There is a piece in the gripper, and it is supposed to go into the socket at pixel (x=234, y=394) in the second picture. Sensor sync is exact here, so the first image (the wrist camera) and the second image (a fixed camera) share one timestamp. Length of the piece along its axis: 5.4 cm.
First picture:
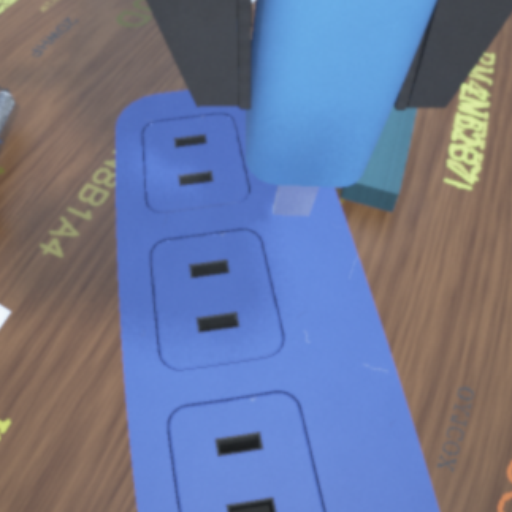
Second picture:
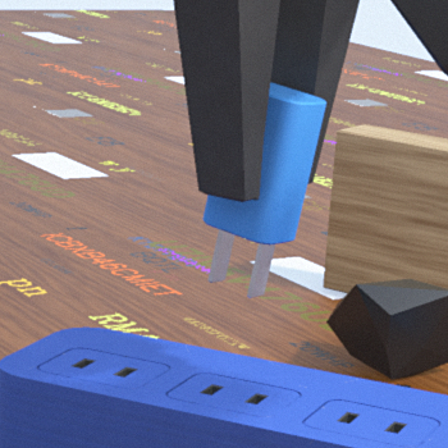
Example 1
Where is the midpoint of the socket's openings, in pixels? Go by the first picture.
(213, 294)

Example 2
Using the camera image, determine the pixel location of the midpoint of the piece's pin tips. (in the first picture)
(289, 182)

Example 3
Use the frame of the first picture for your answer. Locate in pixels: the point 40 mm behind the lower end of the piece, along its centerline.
(331, 11)

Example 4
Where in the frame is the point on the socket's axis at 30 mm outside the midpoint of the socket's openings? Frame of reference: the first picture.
(203, 210)

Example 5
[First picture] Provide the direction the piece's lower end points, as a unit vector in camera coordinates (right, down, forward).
[-0.07, 0.59, 0.80]

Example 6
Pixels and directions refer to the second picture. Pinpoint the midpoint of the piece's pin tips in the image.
(235, 288)

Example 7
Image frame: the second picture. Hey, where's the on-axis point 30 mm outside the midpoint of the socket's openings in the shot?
(242, 283)

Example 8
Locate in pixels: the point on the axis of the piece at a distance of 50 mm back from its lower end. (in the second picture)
(276, 105)

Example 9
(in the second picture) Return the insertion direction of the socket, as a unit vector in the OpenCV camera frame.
[-0.07, 0.94, 0.33]

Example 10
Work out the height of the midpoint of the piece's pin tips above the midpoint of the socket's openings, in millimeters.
23.4 mm

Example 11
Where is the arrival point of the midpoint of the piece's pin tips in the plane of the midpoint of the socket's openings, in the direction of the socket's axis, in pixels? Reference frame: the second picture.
(229, 371)

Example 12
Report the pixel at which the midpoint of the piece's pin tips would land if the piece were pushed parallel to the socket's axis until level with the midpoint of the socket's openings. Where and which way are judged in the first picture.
(282, 249)

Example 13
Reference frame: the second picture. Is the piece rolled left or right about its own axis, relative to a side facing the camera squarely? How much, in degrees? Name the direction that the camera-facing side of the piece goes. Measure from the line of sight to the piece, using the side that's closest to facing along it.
Left, 30°

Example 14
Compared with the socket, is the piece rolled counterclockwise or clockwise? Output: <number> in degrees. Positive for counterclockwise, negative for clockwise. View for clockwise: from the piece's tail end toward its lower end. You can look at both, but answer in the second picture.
-10

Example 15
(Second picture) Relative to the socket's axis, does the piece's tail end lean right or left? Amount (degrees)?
Right, 8°

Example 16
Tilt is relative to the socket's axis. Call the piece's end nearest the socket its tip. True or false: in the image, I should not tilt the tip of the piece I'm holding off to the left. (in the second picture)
True

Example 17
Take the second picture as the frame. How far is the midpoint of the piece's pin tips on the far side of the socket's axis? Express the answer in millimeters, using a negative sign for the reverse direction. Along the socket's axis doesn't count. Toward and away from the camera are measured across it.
18.3

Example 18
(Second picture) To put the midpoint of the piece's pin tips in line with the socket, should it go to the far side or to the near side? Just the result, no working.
Near side

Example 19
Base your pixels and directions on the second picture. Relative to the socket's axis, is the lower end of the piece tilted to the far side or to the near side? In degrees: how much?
0°

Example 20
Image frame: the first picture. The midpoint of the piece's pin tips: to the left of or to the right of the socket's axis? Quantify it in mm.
Right, 14.7 mm

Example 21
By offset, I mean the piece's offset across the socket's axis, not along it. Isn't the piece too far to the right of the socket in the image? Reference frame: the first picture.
Yes
